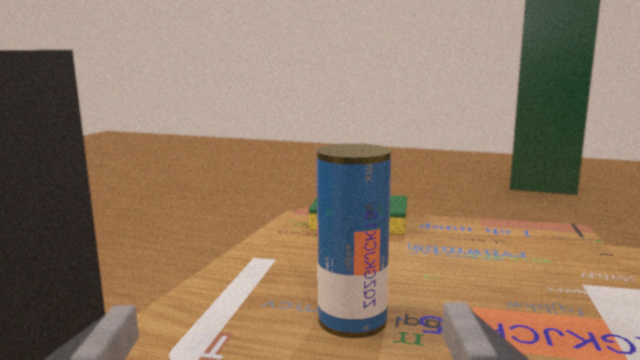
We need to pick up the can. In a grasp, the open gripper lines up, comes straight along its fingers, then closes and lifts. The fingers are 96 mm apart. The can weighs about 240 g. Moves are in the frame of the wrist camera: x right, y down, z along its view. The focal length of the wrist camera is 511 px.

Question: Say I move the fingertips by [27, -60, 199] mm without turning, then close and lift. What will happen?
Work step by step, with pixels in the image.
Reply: Open fingertips: [277, 158] and [413, 157]
Their height above the table: 129 mm
Way in: clear.
The fingers overlap it by 22 mm from their tips.
Width at the pads: 51 mm
Once gripped, the pads press on it about 15° from head-on.
Weight: about 240 g
Center of mass: [353, 238]
The pads can hold that.
Answer: It's held firmly, and lifts cleanly.
